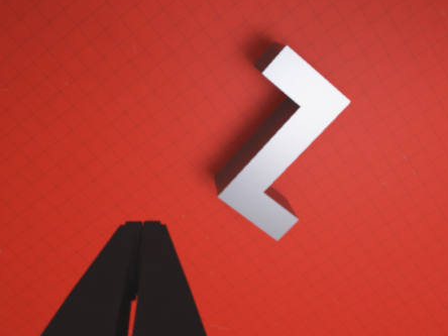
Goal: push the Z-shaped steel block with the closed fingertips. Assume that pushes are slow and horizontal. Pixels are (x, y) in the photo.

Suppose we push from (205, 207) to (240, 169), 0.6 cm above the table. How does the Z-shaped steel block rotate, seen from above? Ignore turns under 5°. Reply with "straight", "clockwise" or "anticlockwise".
straight
